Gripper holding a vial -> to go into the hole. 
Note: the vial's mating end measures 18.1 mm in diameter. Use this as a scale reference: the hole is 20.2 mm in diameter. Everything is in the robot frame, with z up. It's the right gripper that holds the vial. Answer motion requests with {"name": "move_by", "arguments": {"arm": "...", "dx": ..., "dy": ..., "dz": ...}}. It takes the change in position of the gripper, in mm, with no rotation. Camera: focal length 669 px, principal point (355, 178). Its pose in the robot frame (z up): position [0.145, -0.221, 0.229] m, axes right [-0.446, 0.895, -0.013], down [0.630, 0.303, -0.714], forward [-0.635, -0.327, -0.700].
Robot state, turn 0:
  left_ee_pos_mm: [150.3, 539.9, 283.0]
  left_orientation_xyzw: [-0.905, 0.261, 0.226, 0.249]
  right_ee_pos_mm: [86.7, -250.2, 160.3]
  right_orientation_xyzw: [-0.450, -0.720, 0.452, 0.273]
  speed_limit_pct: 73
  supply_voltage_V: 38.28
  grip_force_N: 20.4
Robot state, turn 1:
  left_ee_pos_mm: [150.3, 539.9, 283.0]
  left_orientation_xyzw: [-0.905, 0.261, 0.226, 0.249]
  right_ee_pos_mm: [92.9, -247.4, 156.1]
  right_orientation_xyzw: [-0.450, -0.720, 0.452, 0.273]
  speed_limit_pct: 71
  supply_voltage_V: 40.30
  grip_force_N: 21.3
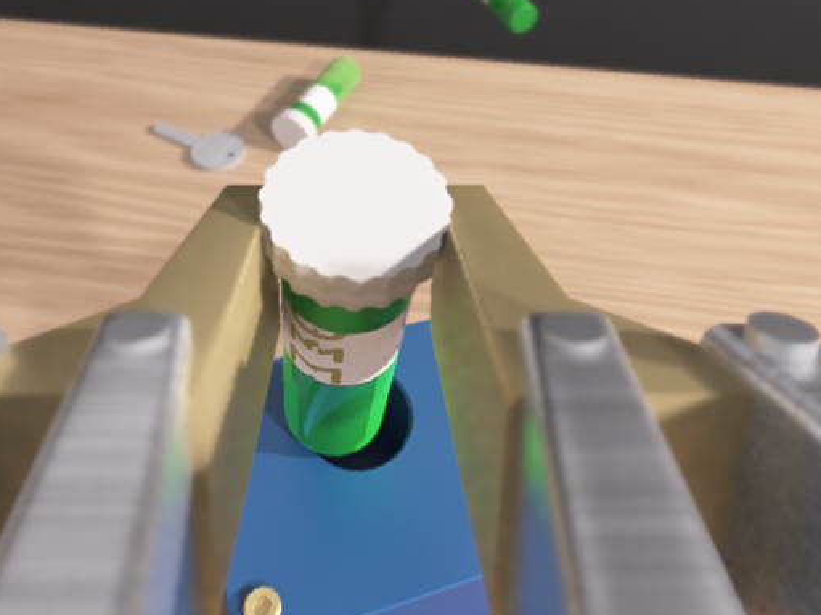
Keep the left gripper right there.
{"name": "move_by", "arguments": {"arm": "left", "dx": 0.0, "dy": 0.0, "dz": 0.0}}

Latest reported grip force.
21.3 N

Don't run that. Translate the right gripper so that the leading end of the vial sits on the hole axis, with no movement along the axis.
{"name": "move_by", "arguments": {"arm": "right", "dx": -1.7, "dy": 3.8, "dz": 0.0}}
